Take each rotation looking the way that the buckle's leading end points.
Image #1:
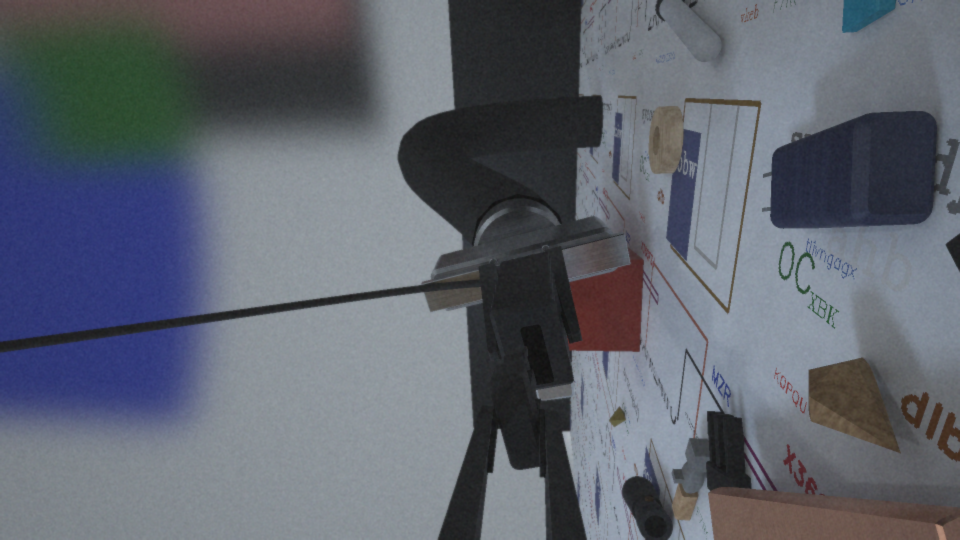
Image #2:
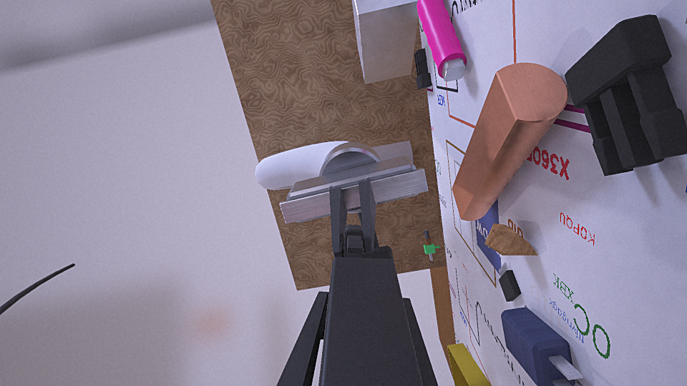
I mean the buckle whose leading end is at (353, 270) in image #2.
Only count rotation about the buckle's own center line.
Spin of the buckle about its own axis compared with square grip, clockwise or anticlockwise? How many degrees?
17 deg anticlockwise
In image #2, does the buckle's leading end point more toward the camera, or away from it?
Toward
